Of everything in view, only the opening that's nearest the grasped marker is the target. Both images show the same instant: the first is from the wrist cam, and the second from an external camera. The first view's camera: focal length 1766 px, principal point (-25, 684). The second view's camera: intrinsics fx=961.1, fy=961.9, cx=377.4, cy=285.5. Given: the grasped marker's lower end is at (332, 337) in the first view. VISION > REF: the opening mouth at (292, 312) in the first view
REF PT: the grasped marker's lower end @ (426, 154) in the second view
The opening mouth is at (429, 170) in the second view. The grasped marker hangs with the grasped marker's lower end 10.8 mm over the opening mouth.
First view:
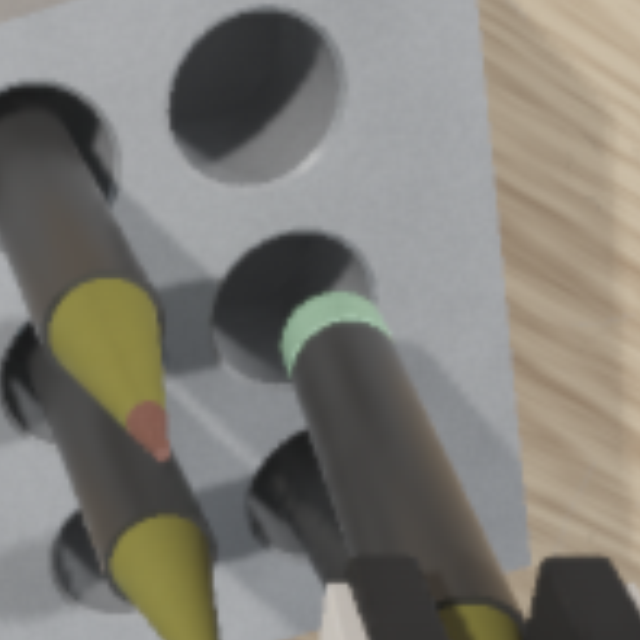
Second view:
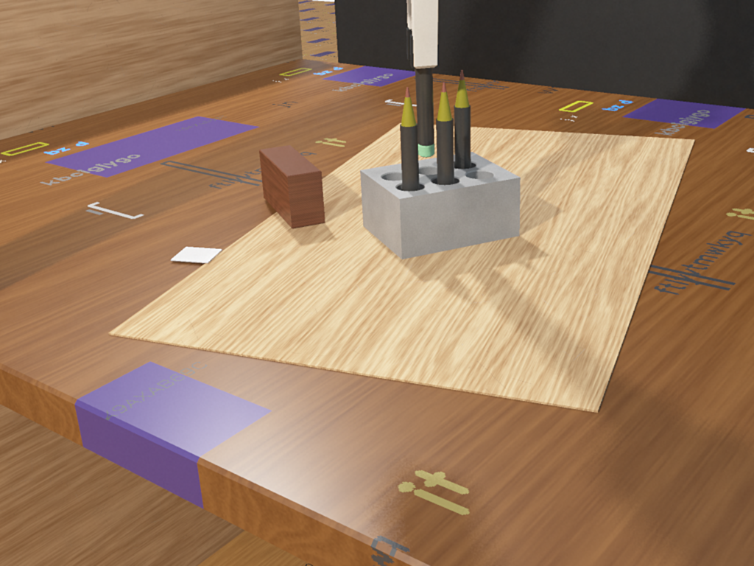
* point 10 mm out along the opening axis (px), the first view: (318, 349)
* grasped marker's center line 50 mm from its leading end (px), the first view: (424, 564)
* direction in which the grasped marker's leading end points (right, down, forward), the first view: [0.01, -0.55, 0.83]
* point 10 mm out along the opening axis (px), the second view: (429, 156)
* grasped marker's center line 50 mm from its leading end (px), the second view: (424, 83)
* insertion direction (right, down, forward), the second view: [0.05, 0.91, 0.41]
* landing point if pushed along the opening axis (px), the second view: (427, 170)
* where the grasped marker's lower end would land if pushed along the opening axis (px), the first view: (303, 298)
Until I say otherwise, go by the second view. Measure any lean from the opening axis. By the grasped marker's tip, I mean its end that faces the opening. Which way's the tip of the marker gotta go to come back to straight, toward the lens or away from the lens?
Toward
